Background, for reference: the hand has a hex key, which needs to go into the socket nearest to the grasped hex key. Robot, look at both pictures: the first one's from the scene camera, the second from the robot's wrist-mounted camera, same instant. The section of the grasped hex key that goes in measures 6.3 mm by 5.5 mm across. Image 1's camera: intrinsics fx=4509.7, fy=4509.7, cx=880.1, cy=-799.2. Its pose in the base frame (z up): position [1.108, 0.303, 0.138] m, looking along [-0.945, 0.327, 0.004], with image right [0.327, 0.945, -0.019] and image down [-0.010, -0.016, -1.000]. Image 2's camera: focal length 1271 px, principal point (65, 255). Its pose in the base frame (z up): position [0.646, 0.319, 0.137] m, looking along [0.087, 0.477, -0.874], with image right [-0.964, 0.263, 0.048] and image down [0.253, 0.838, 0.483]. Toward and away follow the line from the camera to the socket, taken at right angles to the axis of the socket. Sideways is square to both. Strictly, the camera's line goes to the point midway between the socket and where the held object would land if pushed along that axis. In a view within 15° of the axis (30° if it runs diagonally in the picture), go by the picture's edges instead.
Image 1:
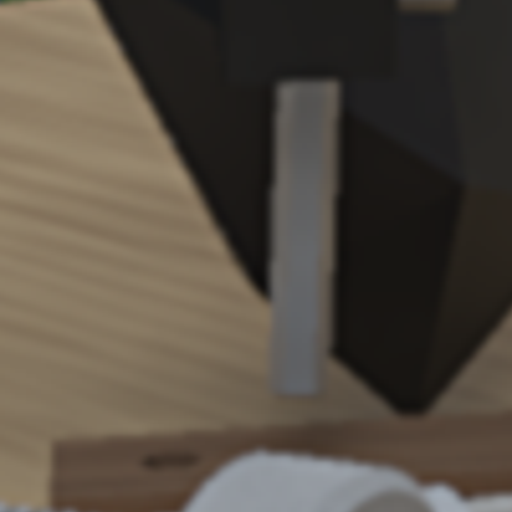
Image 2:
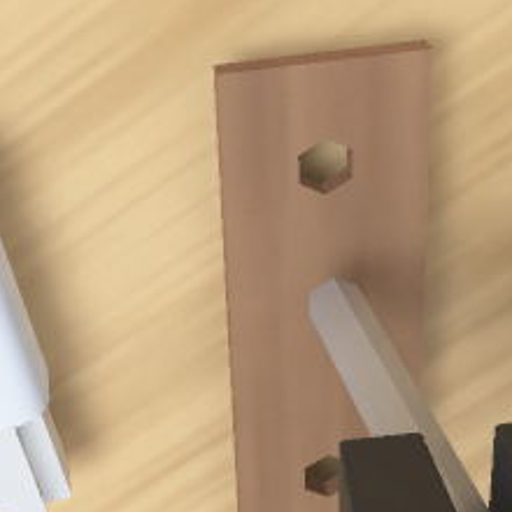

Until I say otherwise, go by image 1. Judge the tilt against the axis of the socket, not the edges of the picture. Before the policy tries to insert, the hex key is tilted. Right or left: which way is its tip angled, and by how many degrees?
Left, 3 degrees
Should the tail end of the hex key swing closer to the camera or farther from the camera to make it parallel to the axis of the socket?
Closer
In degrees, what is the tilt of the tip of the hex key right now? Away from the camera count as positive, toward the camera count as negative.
-4°
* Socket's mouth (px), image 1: (170, 461)
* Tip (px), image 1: (297, 393)
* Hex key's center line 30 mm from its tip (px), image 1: (307, 109)
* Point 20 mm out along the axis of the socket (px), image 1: (167, 273)
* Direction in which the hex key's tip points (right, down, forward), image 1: [-0.02, 1.00, -0.08]
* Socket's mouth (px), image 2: (325, 166)
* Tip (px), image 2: (332, 298)
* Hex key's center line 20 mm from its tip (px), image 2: (392, 407)
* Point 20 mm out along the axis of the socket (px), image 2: (371, 251)
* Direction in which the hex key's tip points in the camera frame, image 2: [-0.12, -0.52, 0.84]
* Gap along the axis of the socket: 6.5 mm
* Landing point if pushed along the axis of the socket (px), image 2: (319, 270)
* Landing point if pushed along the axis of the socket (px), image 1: (298, 455)
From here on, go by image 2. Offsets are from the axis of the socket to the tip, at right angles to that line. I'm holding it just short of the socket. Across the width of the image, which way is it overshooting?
To the left.
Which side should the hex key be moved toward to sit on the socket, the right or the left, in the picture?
right
